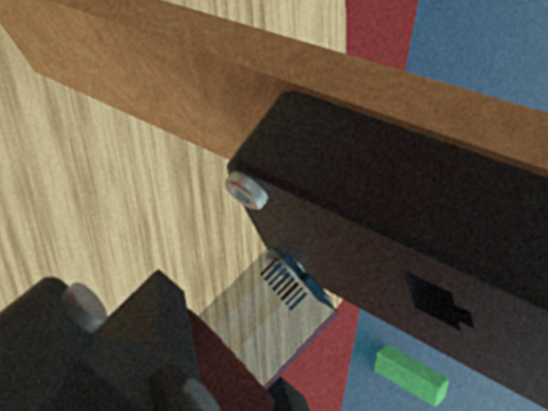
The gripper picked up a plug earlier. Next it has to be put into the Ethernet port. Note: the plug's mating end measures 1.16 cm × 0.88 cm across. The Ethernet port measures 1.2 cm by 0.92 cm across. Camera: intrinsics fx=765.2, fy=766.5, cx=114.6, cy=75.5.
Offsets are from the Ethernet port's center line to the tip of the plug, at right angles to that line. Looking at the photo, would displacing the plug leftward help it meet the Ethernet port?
No
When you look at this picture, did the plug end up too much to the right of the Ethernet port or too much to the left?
left
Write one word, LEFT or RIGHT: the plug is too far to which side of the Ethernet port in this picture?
LEFT
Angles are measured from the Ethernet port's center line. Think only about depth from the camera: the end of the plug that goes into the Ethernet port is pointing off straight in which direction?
Toward the camera
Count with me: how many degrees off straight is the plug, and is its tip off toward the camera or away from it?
4.8 degrees, toward the camera.
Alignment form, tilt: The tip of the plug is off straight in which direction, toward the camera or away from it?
The tip is off straight by 4.8° toward the camera.
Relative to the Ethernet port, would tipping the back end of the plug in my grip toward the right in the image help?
Yes
